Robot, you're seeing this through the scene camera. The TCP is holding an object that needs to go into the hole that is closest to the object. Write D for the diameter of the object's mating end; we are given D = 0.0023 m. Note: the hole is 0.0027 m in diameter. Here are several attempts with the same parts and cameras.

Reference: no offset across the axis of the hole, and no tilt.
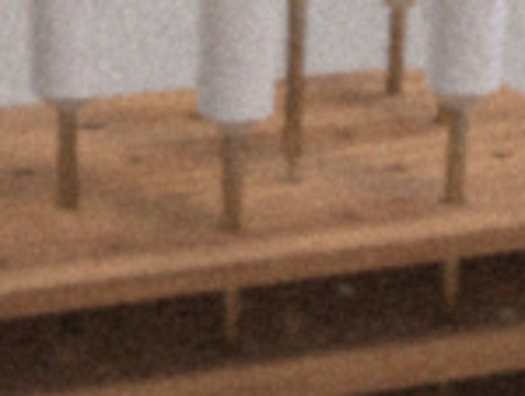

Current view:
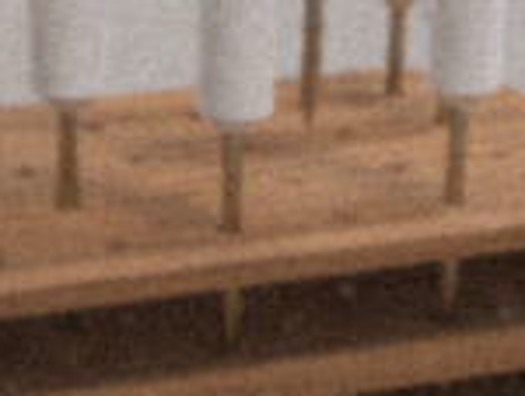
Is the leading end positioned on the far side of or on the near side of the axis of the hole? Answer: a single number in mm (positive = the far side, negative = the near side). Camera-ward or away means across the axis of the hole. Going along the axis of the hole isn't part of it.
-2.8
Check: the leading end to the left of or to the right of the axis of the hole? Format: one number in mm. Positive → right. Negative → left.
+1.8
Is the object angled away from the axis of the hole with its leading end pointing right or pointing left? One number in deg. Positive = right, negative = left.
-0.8
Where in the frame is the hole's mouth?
(291, 179)
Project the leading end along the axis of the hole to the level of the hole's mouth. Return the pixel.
(305, 186)

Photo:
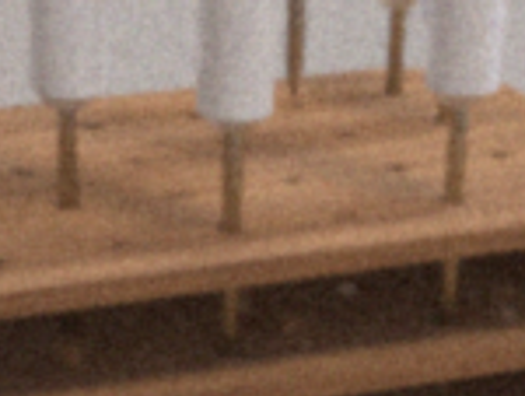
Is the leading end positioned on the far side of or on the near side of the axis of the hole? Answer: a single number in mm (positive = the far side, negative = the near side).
-0.1
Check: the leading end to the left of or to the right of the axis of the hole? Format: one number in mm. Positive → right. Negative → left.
-0.1
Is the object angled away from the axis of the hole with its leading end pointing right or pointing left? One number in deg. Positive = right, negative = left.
-0.2
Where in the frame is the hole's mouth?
(291, 179)
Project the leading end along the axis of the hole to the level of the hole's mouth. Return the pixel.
(290, 179)

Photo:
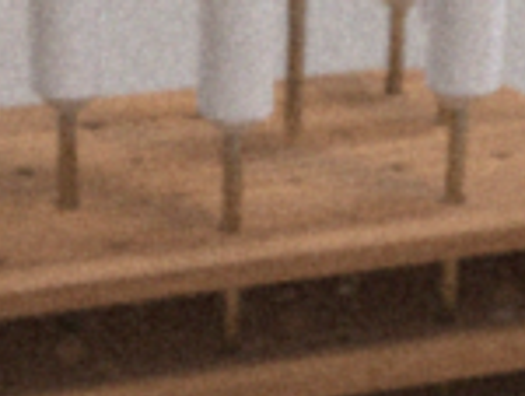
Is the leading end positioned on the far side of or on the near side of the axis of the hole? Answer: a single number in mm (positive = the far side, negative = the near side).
-0.1
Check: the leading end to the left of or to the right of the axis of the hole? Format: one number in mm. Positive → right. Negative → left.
0.0
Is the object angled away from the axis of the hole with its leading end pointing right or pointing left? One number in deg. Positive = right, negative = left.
0.0
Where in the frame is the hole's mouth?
(291, 179)
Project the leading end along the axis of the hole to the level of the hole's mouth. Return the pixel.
(291, 179)

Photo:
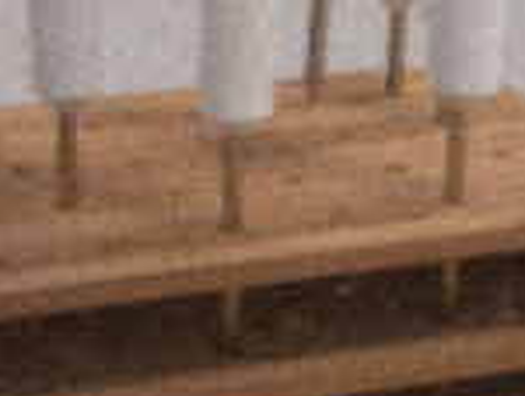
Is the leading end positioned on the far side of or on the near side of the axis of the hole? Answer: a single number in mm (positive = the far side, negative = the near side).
-1.2
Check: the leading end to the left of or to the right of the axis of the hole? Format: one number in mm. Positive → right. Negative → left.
+2.1
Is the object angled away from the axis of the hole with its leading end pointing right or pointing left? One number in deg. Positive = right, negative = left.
-2.8
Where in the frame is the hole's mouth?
(291, 179)
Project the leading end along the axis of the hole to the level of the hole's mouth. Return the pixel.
(308, 182)

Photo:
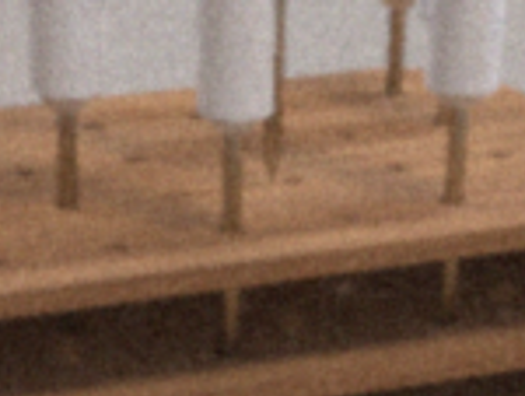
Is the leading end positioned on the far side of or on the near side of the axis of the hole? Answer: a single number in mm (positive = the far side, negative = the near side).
-2.2
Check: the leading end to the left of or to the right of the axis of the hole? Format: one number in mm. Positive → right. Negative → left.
-2.3
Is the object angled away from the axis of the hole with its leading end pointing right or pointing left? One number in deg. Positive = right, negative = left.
+0.3
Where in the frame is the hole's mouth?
(291, 179)
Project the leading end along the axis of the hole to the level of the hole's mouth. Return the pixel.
(271, 184)

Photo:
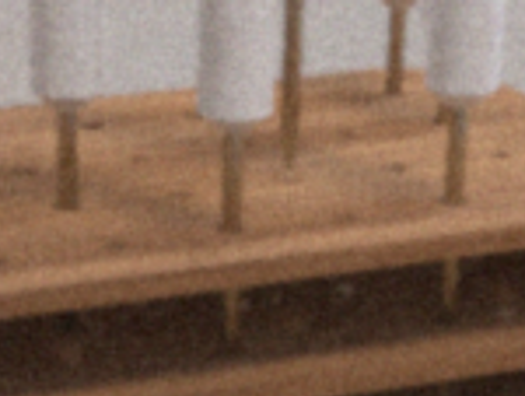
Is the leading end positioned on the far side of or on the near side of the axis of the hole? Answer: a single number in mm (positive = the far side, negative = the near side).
+1.1
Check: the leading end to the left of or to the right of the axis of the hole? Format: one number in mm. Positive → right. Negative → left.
-0.4
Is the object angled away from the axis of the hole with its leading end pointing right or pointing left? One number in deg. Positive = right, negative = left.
0.0
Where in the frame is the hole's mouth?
(291, 179)
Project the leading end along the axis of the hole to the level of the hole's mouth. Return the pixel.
(288, 176)

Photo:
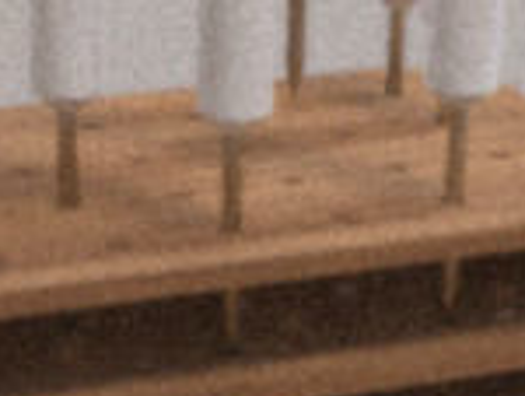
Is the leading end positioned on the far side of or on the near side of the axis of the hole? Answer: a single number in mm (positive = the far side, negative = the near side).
-0.1
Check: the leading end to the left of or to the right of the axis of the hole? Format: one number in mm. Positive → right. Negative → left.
0.0
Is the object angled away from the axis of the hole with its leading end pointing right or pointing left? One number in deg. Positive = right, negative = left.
0.0
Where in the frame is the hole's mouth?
(291, 179)
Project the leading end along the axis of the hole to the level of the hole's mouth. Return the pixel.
(291, 179)
